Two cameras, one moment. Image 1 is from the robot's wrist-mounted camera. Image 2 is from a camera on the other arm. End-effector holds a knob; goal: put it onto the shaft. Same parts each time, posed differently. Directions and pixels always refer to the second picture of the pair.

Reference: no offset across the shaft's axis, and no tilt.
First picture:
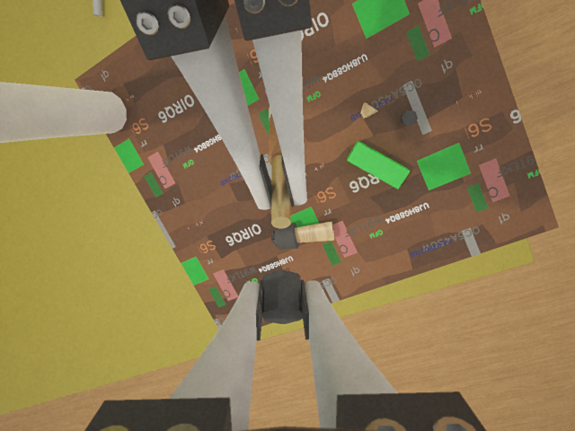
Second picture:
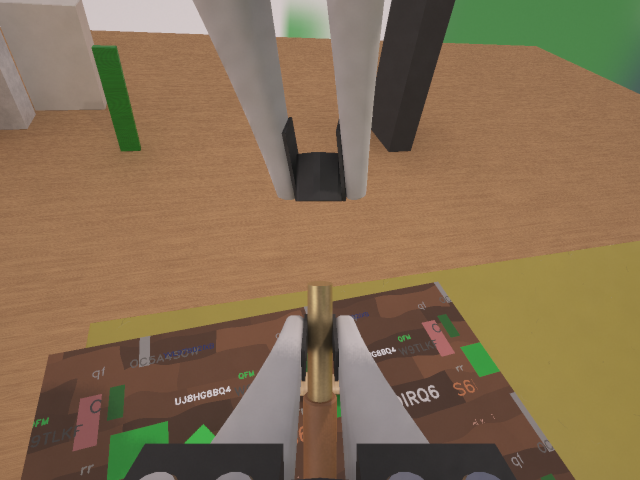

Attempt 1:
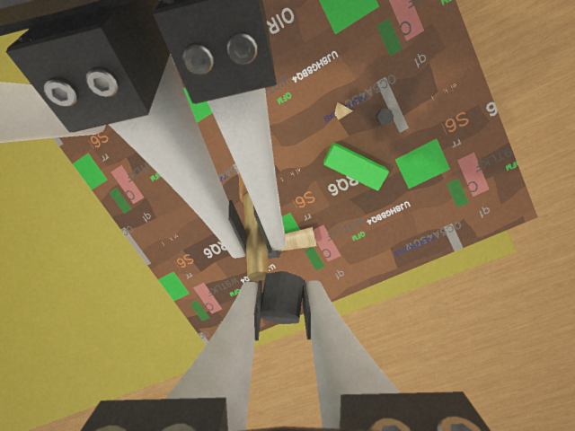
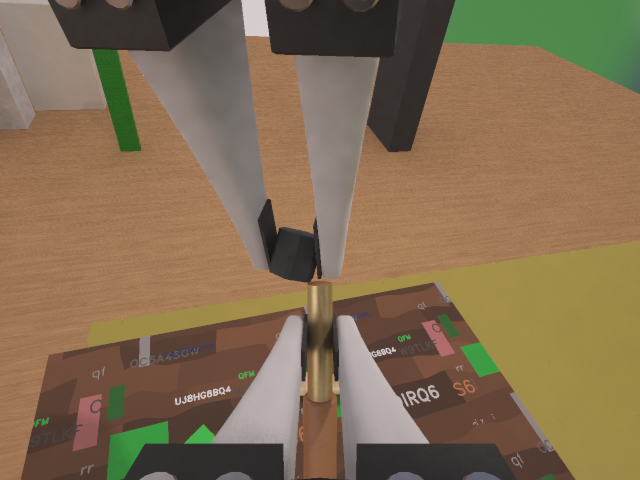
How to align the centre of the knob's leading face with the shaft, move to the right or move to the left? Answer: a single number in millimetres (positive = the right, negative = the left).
9
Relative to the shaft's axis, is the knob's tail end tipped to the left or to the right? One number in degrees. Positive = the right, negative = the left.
14
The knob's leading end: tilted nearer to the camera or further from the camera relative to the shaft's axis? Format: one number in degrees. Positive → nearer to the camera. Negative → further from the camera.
-2
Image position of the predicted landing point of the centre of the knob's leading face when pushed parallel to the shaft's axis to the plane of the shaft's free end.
(291, 282)
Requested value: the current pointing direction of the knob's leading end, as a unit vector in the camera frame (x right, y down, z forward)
[-0.25, 0.96, 0.12]

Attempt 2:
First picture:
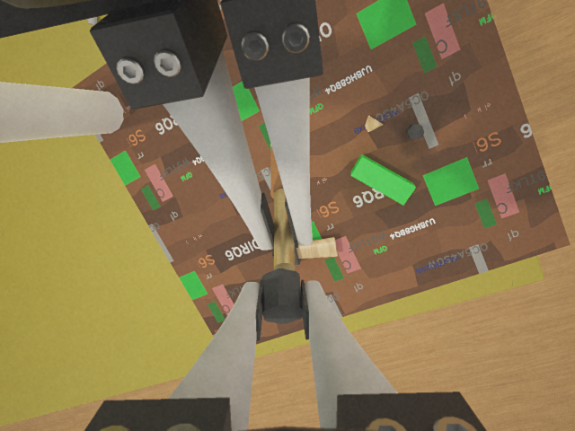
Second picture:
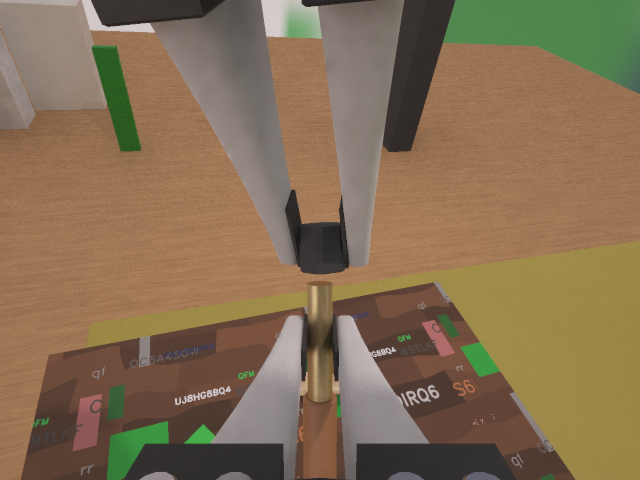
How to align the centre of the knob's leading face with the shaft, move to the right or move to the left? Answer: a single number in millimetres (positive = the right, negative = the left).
-1
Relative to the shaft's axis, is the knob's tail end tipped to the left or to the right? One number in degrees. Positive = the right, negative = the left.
-3
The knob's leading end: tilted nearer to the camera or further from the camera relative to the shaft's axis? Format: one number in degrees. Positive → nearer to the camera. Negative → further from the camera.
-3
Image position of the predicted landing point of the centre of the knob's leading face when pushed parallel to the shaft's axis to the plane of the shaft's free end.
(323, 284)
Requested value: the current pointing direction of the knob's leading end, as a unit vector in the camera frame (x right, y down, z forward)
[0.05, 0.99, 0.15]

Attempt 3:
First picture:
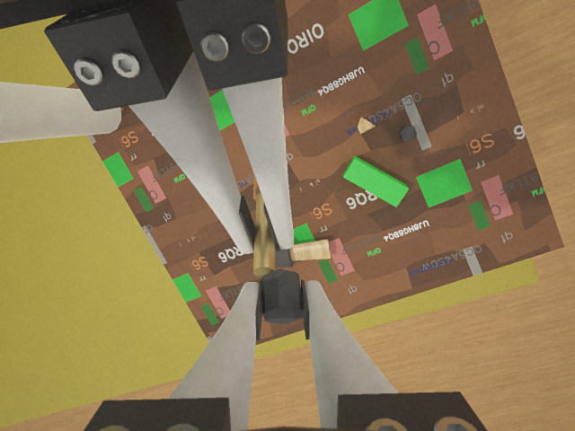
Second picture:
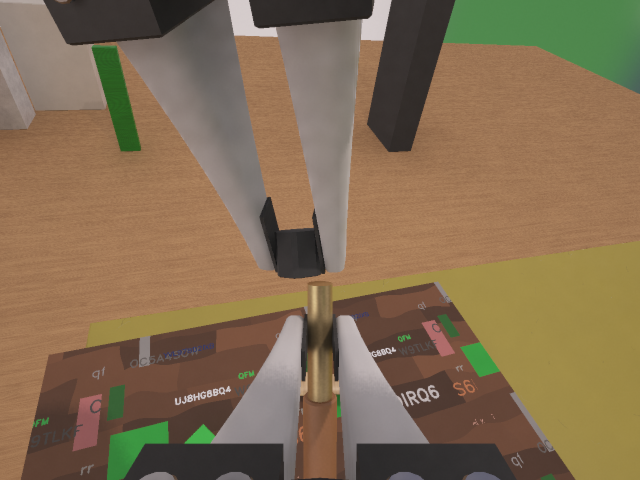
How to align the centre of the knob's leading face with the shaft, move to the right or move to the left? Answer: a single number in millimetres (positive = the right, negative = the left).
6
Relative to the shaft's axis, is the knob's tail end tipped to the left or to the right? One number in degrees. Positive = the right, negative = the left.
-4
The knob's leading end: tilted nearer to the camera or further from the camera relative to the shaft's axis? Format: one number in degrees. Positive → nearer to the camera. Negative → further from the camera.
0
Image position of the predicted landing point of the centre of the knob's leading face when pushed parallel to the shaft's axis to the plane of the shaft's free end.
(300, 282)
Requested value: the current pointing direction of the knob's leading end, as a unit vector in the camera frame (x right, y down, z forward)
[0.06, 0.99, 0.10]
